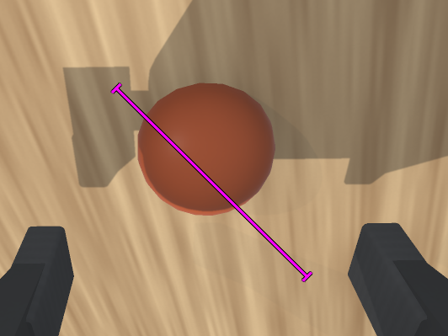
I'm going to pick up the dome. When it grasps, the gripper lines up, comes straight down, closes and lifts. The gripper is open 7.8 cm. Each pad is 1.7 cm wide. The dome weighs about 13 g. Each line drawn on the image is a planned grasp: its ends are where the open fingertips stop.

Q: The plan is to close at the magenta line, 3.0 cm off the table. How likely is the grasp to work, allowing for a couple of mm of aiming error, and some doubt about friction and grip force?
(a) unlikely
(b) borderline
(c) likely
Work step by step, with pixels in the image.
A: Open fingertips: (116, 88) and (307, 276)
Way in: clear.
Between the pads: nothing. They close 0.8 cm short of it.
Answer: a
